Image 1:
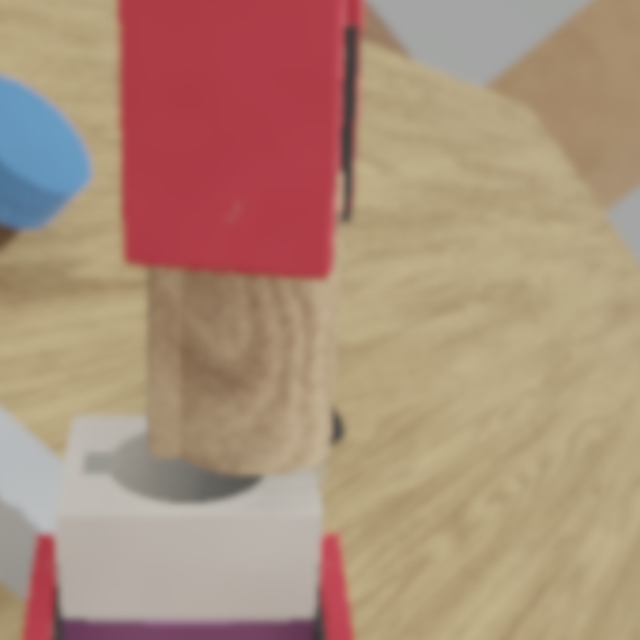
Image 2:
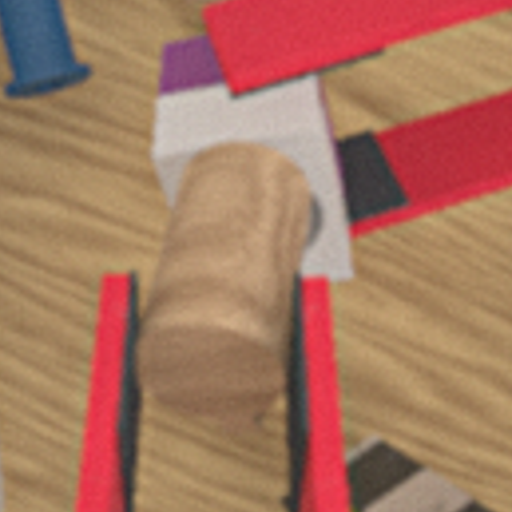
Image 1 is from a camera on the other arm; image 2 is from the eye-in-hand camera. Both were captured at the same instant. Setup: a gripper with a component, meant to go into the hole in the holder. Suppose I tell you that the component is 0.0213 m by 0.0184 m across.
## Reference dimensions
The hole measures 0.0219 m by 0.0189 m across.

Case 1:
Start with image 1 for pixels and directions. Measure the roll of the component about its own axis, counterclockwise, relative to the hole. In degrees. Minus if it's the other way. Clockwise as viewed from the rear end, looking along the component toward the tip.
9
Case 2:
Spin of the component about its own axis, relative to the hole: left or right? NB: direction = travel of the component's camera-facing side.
right
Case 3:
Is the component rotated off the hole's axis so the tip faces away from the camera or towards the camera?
towards
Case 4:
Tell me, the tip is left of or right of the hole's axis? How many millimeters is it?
right, 7.4 mm
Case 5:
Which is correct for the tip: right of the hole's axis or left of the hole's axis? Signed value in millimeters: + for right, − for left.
7.4
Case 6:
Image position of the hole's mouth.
[188, 462]
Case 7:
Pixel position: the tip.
[251, 446]
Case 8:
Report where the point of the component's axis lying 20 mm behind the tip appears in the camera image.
[256, 278]
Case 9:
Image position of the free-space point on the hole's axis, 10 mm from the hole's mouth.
[188, 385]
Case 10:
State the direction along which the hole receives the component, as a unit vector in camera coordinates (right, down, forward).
[0.00, 0.89, 0.45]
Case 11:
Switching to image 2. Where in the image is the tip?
[245, 192]
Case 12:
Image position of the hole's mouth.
[258, 221]
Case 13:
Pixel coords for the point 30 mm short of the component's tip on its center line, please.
[210, 359]
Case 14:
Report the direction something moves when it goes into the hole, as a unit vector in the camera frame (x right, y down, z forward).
[0.02, -0.62, 0.79]
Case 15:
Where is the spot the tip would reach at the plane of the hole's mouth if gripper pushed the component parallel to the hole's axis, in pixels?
[245, 183]
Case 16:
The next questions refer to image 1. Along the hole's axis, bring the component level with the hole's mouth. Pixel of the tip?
[251, 460]
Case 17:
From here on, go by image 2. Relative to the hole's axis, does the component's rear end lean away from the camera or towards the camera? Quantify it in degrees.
away, 1°
